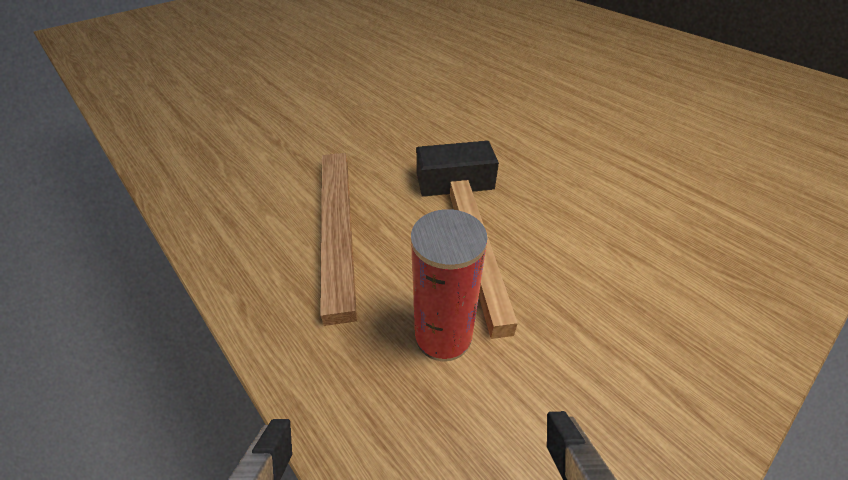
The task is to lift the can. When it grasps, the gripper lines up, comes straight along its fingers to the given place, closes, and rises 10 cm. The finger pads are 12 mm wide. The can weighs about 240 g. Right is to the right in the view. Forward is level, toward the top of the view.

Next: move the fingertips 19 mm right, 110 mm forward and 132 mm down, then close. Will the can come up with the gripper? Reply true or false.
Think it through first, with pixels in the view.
Open fingertips: (387, 346) and (507, 343)
Their height above the table: 49 mm
Way in: clear.
Between the pads: nothing. They close 9 mm short of it.
Answer: false

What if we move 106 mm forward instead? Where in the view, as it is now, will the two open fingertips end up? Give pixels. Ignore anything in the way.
(334, 230) and (507, 226)

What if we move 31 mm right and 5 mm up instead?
(373, 432) and (634, 425)

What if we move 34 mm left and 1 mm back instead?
(197, 441) and (453, 433)

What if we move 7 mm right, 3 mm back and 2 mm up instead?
(306, 442) and (567, 435)

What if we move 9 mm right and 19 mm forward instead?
(324, 386) and (558, 380)

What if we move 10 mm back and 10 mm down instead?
(292, 473) and (546, 466)

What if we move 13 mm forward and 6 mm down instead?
(302, 408) and (536, 402)

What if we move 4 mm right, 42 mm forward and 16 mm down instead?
(327, 353) and (528, 348)
